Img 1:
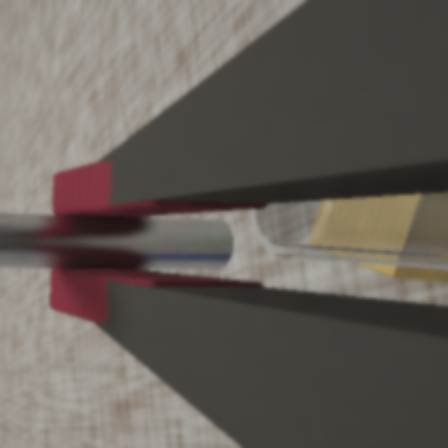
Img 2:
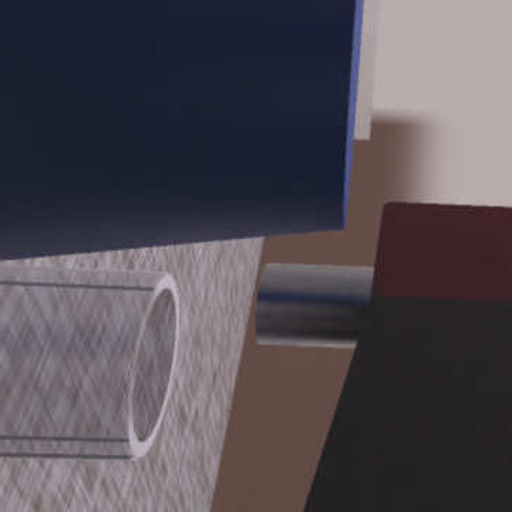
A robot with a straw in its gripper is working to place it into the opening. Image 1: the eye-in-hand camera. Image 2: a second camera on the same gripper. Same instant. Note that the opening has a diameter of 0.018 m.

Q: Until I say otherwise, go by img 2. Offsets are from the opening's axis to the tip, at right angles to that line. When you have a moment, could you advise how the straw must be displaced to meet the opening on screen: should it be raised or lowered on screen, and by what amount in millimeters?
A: Lowered, 7.4 mm
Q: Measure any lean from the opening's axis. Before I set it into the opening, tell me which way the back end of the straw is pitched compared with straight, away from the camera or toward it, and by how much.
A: Toward the camera by 5°
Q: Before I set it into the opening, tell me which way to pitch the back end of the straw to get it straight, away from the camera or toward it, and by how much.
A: Away from the camera by 5°
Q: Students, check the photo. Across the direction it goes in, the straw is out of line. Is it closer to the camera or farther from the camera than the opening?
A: Closer
